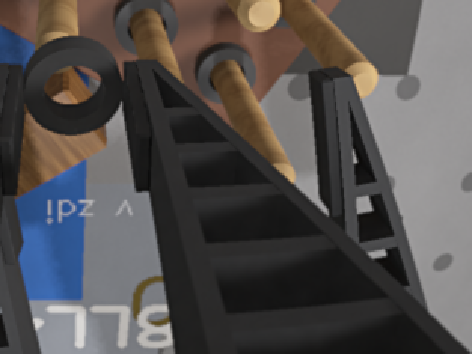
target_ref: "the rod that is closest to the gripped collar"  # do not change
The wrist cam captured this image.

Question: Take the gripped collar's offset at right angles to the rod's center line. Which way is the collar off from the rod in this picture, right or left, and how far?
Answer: Right, 2.8 mm

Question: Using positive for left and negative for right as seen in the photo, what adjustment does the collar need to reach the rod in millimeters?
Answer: +2.8 mm

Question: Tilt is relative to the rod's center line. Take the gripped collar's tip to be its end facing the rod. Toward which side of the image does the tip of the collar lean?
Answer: Left

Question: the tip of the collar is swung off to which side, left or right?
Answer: left

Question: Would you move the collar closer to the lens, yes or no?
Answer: Yes

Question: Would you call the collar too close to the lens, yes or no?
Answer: No
